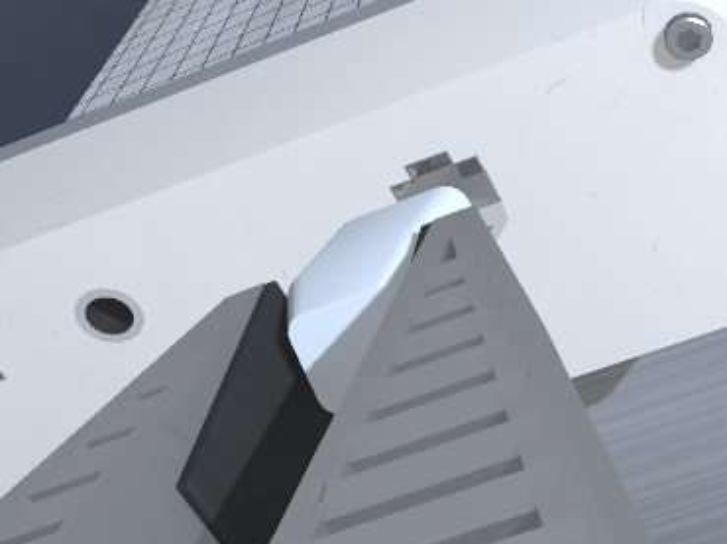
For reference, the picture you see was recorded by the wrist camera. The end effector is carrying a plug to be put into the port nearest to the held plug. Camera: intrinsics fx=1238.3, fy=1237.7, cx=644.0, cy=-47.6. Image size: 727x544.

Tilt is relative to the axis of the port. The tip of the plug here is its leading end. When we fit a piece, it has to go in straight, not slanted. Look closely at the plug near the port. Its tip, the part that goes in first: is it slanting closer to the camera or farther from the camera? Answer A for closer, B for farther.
B

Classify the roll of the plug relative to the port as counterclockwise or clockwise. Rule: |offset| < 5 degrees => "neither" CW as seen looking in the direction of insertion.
neither

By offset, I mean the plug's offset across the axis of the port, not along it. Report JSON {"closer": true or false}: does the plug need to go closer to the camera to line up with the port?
{"closer": false}

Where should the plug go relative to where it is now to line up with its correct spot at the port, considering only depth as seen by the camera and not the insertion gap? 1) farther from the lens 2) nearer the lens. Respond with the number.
1
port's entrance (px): (445,194)
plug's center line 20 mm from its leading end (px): (408,278)
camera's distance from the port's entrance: 17.2 cm
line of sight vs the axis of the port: 36.2 degrees
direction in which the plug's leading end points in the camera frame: [0.10, -0.16, 0.98]
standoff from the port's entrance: 15 mm
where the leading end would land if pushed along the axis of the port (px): (469,141)
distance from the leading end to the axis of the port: 9 mm
